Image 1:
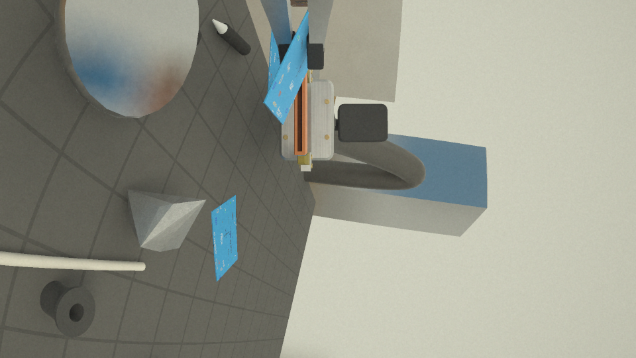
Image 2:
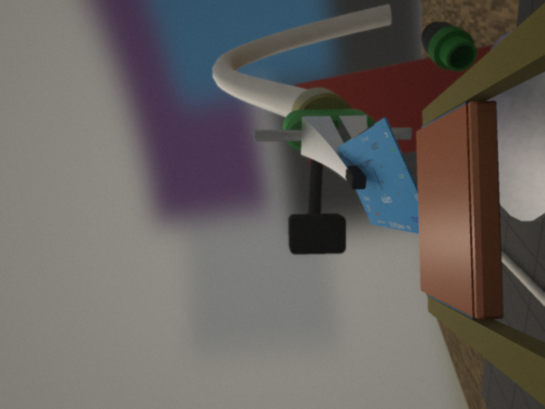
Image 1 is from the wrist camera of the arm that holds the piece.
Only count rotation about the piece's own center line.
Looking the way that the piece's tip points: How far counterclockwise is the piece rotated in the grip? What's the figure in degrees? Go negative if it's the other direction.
-24

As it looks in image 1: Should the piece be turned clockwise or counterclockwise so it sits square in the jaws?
counterclockwise

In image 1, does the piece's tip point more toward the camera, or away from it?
away

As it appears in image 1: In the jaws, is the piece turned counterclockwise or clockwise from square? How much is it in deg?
24° clockwise

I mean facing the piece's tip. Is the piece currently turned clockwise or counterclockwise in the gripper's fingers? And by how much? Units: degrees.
24° counterclockwise
